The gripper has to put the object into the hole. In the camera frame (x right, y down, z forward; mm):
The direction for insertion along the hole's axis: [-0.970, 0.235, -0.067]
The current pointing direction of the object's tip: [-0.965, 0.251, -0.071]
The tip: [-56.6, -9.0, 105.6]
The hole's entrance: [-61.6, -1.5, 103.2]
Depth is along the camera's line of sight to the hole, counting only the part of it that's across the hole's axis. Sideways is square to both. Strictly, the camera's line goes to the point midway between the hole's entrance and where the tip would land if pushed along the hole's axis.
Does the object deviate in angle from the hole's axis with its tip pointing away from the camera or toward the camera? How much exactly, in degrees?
0°

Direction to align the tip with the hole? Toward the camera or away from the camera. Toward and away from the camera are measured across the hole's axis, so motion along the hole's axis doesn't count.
toward

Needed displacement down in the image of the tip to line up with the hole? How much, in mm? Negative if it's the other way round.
5.6

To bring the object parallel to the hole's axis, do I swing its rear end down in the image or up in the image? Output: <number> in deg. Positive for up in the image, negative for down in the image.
-1
